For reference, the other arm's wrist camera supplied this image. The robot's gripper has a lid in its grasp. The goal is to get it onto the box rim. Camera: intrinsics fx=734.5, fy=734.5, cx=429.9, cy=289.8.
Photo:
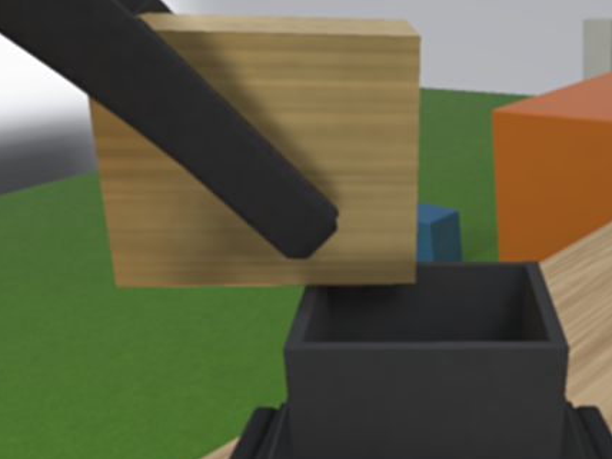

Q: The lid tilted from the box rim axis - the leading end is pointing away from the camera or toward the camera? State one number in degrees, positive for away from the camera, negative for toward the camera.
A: -1

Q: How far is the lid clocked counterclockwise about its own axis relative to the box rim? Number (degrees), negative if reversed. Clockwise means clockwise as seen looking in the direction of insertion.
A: +5

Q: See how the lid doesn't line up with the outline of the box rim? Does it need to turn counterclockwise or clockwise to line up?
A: clockwise

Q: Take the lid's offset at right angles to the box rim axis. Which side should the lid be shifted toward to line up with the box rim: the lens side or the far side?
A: the lens side

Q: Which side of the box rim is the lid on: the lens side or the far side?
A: the far side

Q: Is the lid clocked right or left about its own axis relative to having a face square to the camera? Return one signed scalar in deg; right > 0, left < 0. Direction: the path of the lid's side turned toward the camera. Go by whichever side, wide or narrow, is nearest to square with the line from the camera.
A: -6

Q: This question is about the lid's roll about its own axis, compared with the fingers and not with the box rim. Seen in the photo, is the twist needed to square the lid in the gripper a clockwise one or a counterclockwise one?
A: It's a counterclockwise twist.

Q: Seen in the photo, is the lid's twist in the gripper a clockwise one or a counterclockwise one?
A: It's a clockwise twist.

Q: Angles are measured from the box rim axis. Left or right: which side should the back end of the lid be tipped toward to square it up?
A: Left

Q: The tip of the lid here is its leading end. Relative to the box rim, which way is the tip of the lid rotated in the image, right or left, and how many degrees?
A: Left, 2 degrees

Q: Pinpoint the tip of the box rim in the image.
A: [426, 299]

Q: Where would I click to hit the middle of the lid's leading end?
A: [280, 245]

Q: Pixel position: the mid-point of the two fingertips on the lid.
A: [297, 191]

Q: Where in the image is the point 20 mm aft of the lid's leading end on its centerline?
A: [272, 112]

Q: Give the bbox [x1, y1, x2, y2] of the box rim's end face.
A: [282, 261, 569, 349]

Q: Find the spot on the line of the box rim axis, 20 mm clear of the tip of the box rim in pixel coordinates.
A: [425, 151]

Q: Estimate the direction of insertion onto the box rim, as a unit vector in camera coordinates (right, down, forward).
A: [0.00, 0.91, 0.42]

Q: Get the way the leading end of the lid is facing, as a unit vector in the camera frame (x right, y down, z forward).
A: [-0.03, 0.92, 0.40]

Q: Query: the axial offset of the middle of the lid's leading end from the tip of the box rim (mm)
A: 1.1

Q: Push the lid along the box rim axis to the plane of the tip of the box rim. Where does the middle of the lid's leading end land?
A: [280, 252]

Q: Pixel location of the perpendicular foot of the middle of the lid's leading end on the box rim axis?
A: [426, 292]

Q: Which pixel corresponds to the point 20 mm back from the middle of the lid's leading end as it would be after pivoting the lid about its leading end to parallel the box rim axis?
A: [267, 113]
